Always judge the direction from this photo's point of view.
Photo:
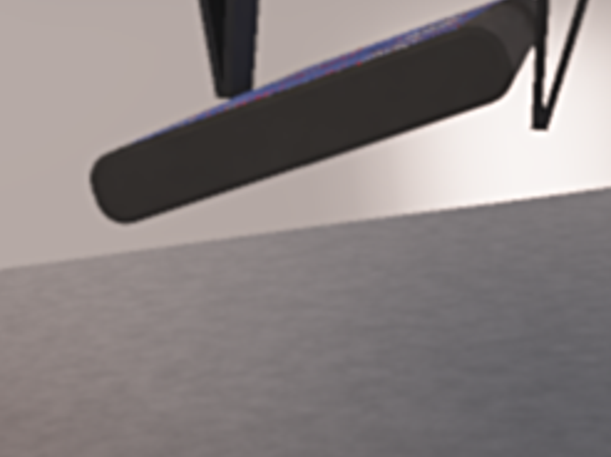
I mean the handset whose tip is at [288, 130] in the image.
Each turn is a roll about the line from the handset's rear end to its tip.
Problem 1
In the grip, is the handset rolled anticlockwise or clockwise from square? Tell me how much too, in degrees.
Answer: Anticlockwise, 25 degrees
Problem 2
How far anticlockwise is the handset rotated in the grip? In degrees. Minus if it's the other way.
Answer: 25
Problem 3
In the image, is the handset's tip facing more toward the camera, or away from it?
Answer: Toward
